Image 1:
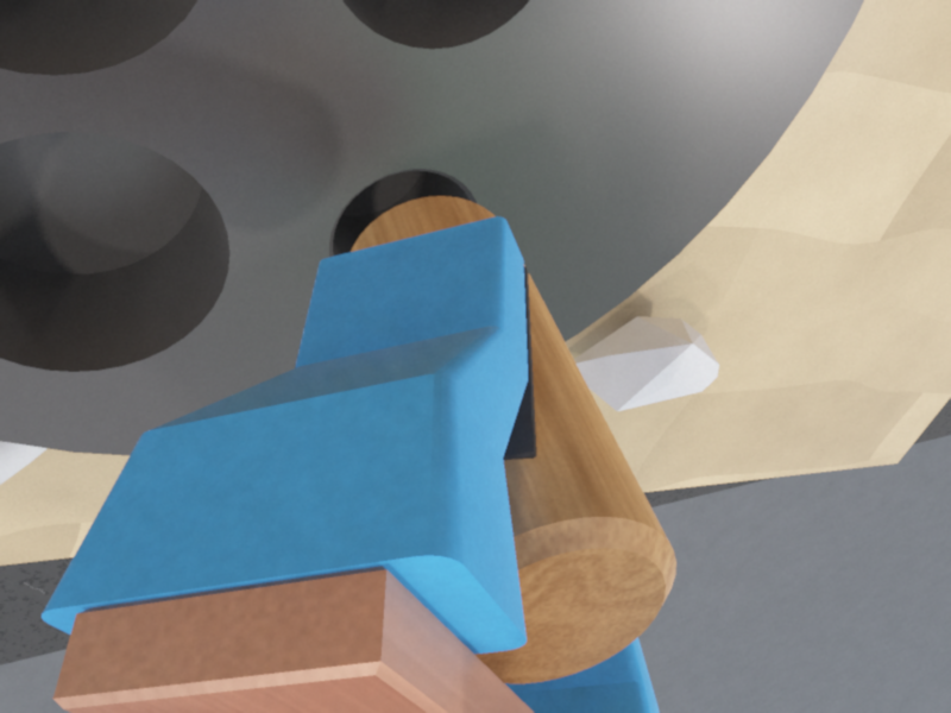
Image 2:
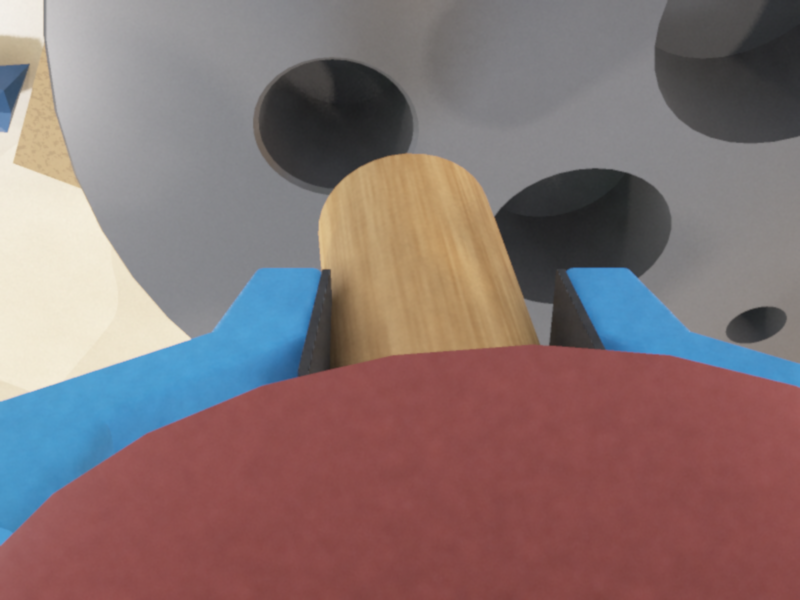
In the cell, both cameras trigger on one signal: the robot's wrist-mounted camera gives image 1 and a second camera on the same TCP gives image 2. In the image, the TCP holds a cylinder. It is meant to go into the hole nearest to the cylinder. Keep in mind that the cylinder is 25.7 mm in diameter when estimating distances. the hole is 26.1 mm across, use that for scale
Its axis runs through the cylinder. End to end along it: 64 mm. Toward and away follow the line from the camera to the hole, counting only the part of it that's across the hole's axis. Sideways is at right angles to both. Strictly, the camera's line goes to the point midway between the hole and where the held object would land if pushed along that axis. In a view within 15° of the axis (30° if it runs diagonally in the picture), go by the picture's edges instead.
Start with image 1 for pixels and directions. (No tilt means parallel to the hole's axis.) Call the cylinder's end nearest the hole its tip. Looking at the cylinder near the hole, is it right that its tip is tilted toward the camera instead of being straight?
No

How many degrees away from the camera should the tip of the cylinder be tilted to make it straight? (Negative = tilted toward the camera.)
-6°

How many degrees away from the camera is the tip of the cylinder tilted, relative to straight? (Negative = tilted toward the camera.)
6°

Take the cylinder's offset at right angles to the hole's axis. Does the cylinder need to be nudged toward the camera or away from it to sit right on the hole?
Away from it

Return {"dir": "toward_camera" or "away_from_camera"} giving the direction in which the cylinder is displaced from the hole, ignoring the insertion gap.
{"dir": "toward_camera"}

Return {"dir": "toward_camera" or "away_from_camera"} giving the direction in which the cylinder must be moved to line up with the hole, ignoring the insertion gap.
{"dir": "away_from_camera"}

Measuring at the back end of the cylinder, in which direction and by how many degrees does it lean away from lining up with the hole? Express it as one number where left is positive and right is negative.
+5°

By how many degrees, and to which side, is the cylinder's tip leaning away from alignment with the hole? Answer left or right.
5 degrees, right

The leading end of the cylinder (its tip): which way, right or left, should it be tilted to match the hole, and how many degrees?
Left, 5°
